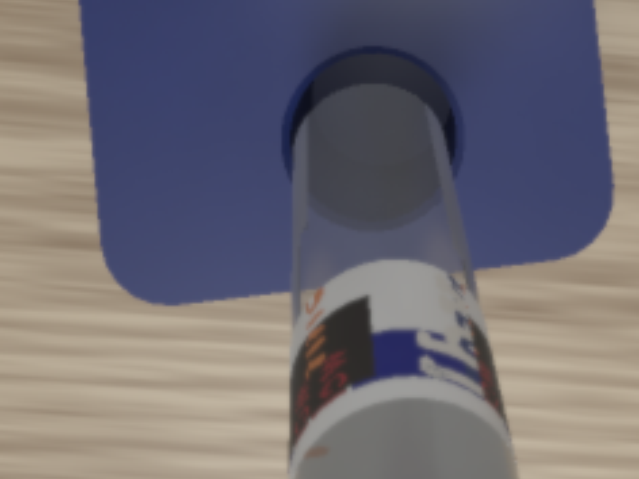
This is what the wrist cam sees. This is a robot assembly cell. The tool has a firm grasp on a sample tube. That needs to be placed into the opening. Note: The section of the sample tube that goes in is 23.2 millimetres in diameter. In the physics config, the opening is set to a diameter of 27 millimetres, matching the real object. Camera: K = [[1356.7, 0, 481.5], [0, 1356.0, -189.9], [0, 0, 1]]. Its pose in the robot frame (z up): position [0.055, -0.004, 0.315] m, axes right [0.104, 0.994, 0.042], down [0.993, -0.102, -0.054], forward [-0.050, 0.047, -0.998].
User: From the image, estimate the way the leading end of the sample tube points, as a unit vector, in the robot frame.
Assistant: [-0.29, -0.06, -0.96]
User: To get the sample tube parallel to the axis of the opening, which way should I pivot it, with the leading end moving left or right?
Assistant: Right
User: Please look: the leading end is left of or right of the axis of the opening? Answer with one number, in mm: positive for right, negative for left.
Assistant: 0
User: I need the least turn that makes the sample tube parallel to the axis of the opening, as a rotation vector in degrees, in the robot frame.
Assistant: [3, -17, 0]
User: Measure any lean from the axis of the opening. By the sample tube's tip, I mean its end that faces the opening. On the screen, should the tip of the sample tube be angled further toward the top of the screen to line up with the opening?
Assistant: No
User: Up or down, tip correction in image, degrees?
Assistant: Down 16°
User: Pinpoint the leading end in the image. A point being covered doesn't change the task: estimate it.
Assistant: [369, 150]
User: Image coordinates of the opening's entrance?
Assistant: [373, 138]
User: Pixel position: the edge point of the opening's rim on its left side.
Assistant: [289, 139]
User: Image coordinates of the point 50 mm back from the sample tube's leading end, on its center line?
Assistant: [389, 349]
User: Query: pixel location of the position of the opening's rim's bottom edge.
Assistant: [372, 223]
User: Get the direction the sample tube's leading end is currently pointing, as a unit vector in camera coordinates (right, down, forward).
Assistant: [-0.13, -0.23, 0.97]
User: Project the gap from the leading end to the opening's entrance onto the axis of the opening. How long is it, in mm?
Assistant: Unclear from nearly end-on: roughly 2 to 25 mm. A look from the side would help.
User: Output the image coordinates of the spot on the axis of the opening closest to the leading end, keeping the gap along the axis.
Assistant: [370, 151]
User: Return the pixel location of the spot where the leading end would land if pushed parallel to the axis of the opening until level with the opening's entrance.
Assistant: [372, 138]
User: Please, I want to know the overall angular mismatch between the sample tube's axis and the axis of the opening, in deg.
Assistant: 17°
